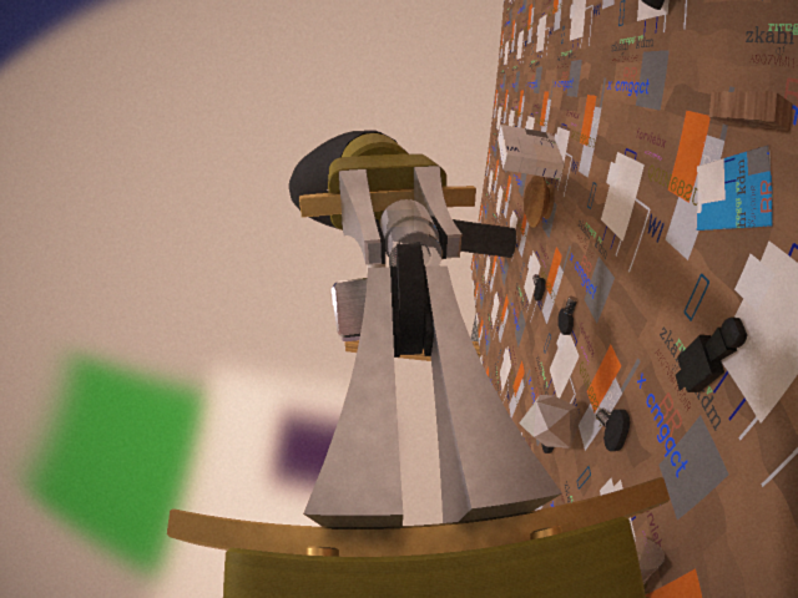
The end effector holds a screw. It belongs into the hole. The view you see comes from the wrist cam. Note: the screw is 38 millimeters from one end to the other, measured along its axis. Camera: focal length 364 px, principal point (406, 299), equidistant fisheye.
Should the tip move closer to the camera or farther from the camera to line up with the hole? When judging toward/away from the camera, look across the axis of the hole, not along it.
farther
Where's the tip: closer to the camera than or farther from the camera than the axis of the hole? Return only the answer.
closer
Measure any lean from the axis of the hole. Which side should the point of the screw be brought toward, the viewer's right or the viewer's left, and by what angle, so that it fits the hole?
The viewer's left, 3°
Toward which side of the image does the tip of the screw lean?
Right
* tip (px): (403, 255)
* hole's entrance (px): (416, 256)
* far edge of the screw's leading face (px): (407, 267)
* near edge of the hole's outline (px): (413, 244)
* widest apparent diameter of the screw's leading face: 29 px
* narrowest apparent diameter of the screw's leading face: 26 px
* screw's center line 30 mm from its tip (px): (410, 307)
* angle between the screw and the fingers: 14°
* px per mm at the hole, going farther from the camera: 2.5
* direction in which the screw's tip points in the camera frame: [-0.06, -0.55, 0.84]
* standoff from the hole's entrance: 8 mm
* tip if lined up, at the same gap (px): (420, 267)
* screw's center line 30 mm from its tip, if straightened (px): (416, 305)
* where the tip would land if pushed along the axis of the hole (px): (401, 245)
